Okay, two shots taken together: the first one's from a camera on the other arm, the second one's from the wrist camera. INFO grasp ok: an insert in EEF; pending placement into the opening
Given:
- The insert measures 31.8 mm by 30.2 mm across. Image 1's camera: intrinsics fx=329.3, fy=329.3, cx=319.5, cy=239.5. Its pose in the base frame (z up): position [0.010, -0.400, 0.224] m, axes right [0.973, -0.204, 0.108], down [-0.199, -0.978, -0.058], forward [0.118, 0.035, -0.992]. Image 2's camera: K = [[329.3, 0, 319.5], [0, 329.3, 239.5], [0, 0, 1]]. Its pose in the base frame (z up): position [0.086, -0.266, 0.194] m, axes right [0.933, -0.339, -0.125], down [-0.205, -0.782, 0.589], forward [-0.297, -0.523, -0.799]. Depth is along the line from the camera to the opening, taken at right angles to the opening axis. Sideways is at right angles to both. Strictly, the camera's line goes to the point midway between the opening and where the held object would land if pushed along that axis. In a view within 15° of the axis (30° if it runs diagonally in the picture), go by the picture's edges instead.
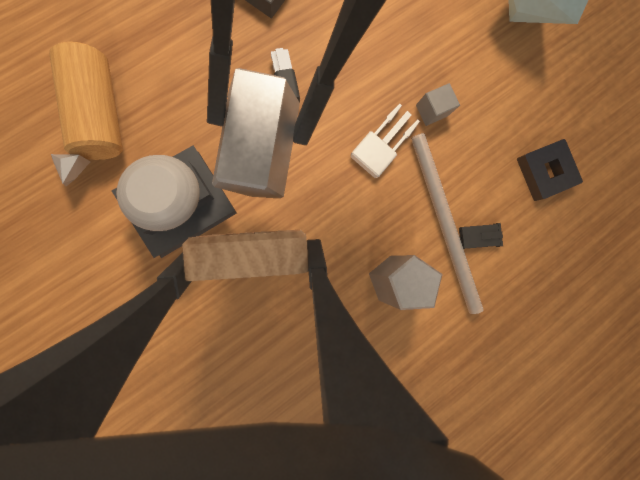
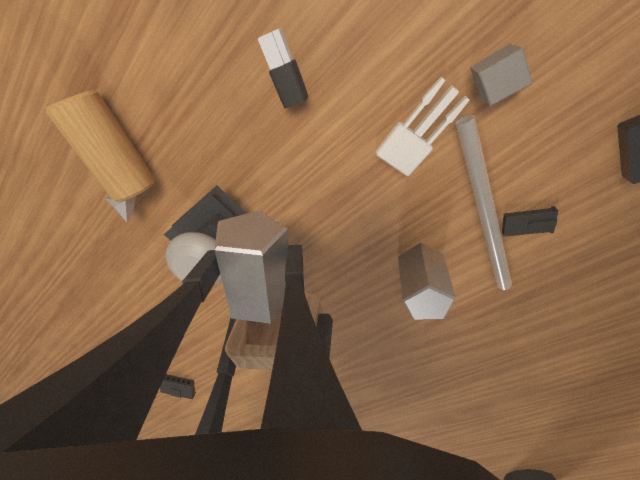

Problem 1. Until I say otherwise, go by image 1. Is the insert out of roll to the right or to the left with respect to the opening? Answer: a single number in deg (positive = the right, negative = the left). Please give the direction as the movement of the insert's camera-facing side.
2
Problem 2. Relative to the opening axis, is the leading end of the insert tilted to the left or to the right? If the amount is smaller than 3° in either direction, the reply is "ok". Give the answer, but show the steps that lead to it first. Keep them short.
Leading end at [246, 191]
30 mm back along its center line: [258, 122]
If it were straight, that would be at [241, 119]
The difference has a component of 16.9 px to the right
At about 2.39 px/mm, that's 16.9 / 2.39 = 7.1 mm
Its rear end leans asin(7.1 / 30) = 14° that way, so its leading end points to the left
=> Left
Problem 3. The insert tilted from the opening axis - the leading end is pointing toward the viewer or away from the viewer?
Toward
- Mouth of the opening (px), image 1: [249, 233]
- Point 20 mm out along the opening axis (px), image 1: [245, 186]
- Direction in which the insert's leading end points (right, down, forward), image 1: [-0.16, 0.99, -0.04]
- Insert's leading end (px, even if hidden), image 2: [259, 301]
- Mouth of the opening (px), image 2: [270, 321]
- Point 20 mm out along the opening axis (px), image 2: [258, 298]
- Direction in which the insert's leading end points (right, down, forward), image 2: [-0.02, 0.78, 0.62]
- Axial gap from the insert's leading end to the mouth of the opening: 18.1 mm
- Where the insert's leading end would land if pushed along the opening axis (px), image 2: [270, 321]
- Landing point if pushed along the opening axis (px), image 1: [248, 233]
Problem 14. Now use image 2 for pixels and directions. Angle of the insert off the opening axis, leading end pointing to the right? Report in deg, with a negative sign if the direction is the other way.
-13
